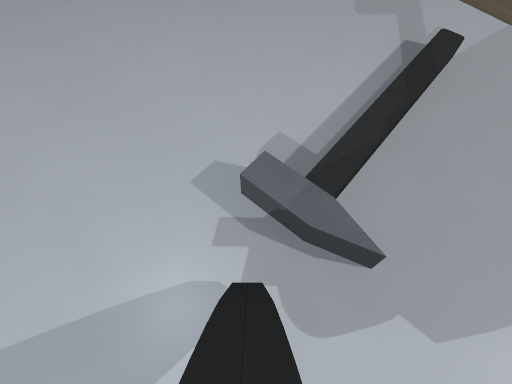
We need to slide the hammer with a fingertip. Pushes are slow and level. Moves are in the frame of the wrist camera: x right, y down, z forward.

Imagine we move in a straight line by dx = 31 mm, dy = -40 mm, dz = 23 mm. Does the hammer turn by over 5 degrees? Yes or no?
No

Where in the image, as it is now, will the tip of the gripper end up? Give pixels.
(302, 207)

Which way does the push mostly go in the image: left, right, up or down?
up
